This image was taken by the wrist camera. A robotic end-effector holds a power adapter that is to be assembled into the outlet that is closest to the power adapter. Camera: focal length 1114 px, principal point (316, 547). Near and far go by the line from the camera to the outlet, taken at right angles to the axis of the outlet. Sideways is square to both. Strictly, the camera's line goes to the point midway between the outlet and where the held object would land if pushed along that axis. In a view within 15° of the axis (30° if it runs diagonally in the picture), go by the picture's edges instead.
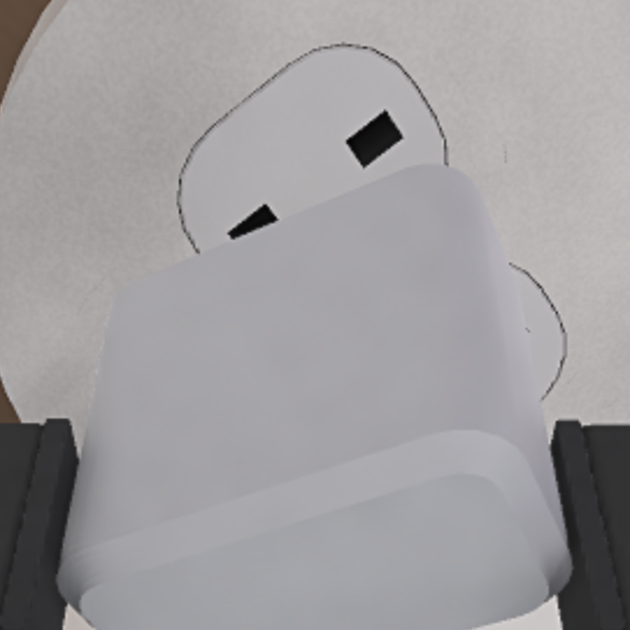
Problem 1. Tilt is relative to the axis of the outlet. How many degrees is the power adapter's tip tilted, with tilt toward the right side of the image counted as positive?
15.1°
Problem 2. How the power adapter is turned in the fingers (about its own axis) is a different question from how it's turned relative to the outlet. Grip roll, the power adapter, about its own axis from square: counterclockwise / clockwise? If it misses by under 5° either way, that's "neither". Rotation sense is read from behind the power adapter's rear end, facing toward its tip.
Counterclockwise
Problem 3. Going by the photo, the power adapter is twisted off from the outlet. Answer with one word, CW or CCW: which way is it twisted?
CW
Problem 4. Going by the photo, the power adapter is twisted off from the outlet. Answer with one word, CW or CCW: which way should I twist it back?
CCW
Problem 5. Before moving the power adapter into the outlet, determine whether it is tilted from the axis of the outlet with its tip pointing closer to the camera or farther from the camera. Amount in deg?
8.5° closer
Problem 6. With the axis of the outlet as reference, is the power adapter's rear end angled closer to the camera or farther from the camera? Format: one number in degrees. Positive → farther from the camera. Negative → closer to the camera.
8.5
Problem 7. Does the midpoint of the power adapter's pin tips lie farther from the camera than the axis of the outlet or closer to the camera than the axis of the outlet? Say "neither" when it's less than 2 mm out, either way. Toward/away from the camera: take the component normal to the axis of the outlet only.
Closer
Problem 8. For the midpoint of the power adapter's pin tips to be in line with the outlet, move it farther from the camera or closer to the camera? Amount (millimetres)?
6.6 mm farther
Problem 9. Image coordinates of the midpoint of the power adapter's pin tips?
(313, 220)
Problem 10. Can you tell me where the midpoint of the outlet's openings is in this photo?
(314, 185)
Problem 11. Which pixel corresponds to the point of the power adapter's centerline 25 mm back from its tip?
(313, 349)
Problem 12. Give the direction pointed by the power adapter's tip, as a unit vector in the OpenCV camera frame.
[0.00, -0.76, 0.65]
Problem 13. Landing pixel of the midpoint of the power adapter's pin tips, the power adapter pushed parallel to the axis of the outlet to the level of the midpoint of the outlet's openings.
(280, 154)
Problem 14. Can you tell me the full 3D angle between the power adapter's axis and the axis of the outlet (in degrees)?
17.3
